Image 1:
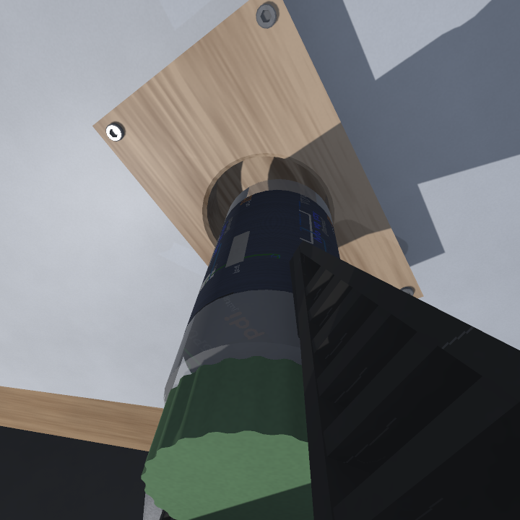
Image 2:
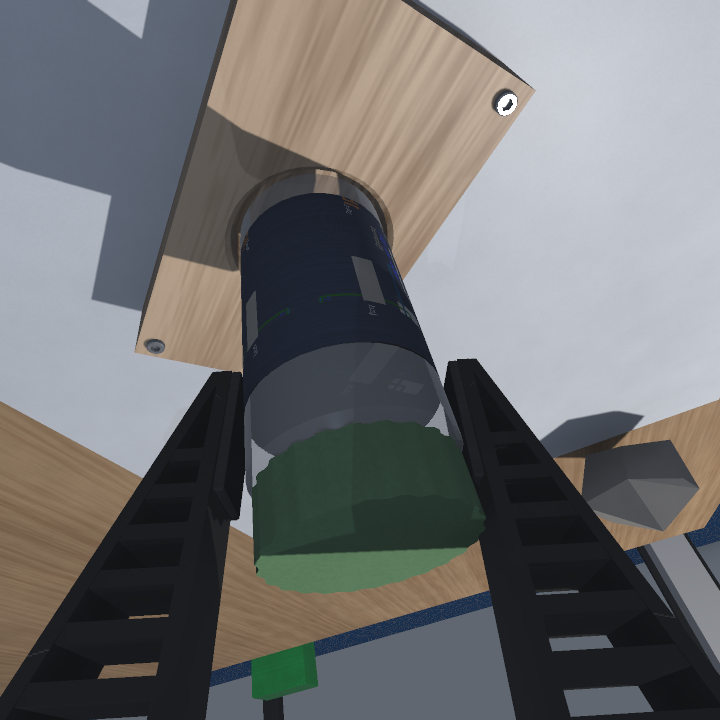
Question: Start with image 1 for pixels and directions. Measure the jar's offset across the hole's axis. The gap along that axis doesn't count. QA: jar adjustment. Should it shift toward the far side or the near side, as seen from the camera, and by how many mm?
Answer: Near side, 2.1 mm

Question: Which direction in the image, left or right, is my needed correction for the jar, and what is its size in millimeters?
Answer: Left, 4.4 mm
